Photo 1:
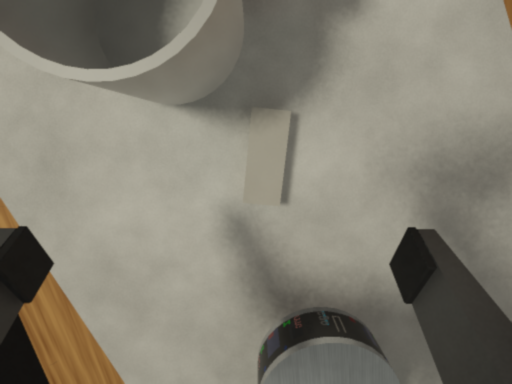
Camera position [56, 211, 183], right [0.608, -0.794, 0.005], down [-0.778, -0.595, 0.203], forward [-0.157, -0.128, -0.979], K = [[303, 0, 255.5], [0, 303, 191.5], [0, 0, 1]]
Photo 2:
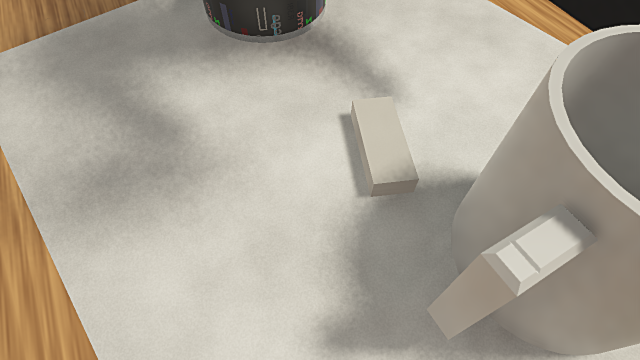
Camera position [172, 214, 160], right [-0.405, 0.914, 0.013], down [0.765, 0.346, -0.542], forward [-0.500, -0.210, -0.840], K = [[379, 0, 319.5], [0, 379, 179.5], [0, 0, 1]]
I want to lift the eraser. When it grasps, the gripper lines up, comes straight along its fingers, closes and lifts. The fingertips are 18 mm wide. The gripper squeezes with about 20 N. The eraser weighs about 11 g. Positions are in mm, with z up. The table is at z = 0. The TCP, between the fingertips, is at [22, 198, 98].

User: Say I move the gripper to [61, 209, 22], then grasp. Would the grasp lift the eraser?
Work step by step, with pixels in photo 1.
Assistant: Open fingertips: [160, 121] and [364, 122]
Their height above the table: 22 mm
Way in: clear.
Between the pads: nothing. They close 6 mm short of it.
Answer: No
